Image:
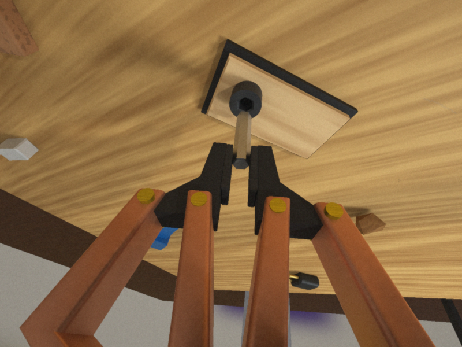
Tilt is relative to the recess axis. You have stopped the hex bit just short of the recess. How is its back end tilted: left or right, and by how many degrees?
Right, 3°

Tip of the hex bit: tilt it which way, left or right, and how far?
3° to the right

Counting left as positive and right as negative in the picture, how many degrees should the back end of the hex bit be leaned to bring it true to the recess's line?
3°

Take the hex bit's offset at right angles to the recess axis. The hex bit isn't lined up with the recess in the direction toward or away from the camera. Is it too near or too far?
Too far

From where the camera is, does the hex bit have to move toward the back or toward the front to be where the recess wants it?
front

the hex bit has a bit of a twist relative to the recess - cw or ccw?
ccw

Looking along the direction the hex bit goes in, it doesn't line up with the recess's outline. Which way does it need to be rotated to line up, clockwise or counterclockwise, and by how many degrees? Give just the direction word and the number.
clockwise 22

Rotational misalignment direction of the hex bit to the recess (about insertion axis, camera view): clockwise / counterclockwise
counterclockwise
